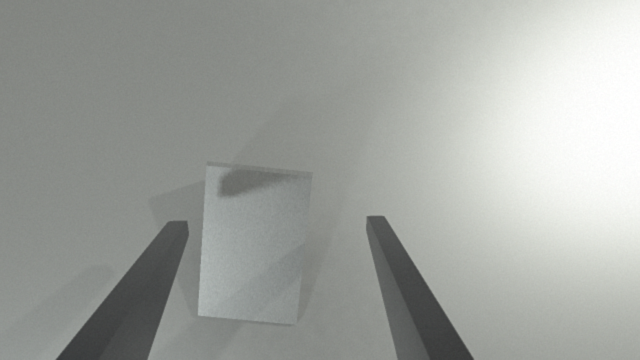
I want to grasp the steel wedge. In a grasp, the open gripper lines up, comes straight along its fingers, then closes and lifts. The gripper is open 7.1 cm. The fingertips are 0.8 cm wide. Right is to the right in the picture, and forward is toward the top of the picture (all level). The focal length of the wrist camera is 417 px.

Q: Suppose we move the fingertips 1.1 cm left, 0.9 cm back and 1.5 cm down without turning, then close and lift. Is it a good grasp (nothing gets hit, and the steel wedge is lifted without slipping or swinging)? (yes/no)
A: no
